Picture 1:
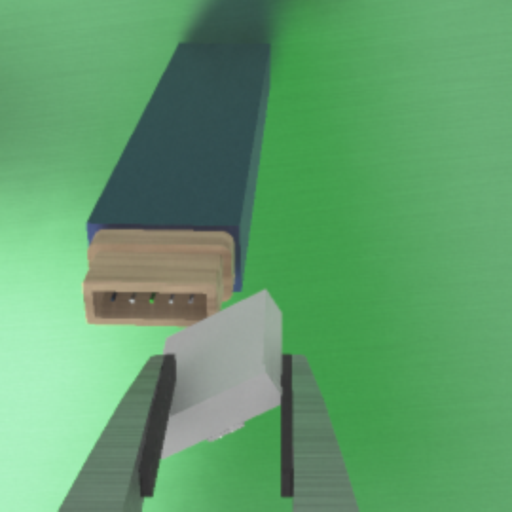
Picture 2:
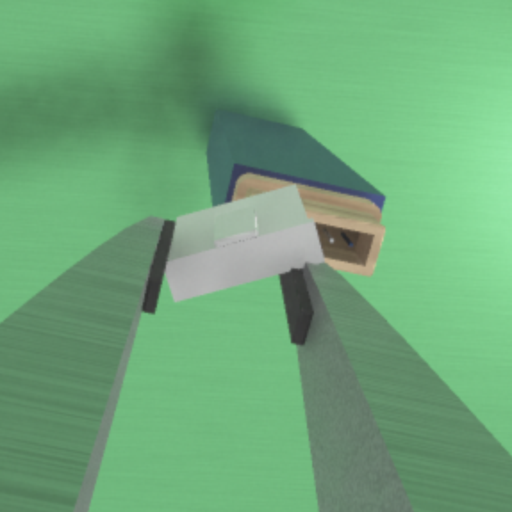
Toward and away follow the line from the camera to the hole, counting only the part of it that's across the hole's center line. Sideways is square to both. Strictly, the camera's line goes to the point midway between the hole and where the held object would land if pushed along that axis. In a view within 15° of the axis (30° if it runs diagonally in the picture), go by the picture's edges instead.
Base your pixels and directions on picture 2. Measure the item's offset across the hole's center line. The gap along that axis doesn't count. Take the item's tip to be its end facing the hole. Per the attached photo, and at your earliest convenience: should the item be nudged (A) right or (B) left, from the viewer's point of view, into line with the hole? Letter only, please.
A

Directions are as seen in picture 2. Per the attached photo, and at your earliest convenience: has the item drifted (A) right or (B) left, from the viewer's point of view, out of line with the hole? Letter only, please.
B

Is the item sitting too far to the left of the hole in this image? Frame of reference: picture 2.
Yes

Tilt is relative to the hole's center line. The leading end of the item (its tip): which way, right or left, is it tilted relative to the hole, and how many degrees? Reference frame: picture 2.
Right, 4°

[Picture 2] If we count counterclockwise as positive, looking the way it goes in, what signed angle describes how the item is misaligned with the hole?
29°

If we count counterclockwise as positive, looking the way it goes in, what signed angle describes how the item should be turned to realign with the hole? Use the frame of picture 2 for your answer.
-29°

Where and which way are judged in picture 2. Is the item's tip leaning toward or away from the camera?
It's leaning toward the camera.

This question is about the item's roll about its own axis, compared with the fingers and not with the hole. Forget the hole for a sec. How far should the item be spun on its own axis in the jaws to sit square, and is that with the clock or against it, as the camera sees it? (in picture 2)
29 degrees with the clock

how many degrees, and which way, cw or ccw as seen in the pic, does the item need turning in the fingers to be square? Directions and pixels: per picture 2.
29° cw

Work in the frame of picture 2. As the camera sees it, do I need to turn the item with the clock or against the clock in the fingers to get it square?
with

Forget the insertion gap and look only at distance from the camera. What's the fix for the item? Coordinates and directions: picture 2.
Move it away from the camera.

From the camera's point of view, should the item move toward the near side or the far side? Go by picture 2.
Toward the far side.
